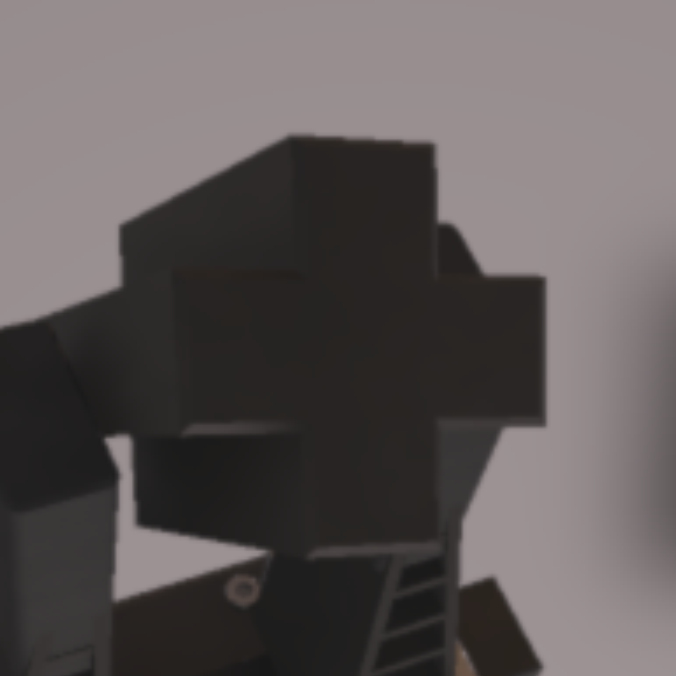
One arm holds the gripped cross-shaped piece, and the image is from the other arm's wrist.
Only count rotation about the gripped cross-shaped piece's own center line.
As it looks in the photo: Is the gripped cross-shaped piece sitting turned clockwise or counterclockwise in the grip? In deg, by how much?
13 degrees clockwise
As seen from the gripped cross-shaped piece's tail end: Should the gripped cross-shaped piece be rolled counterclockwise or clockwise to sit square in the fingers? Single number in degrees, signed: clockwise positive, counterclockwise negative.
13
